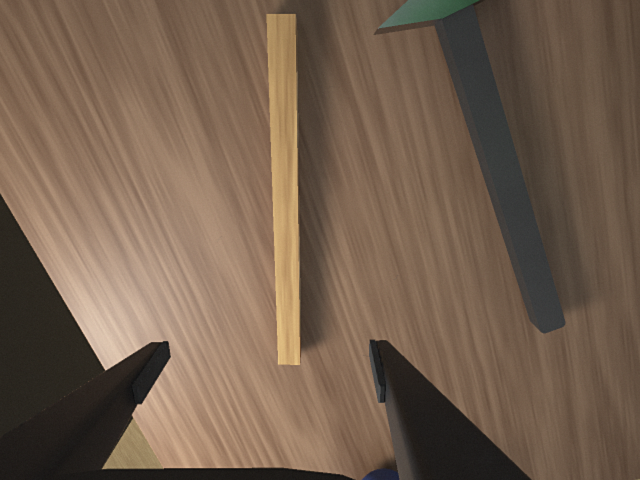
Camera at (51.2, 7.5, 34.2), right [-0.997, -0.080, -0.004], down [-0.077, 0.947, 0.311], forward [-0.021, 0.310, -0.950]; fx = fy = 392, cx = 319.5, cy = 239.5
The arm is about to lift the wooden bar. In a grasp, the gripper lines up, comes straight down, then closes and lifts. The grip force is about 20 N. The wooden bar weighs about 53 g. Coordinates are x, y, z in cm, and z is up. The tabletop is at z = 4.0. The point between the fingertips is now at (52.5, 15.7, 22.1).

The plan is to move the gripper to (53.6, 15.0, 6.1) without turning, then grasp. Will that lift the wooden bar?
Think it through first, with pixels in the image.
Open fingertips: (233, 214) and (329, 213)
Their height above the table: 2.1 cm
Way in: clear.
Between the pads: nothing. They close 0.3 cm short of it.
Answer: No

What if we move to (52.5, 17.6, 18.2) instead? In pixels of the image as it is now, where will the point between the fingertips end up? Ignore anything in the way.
(278, 335)

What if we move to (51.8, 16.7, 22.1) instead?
(285, 372)
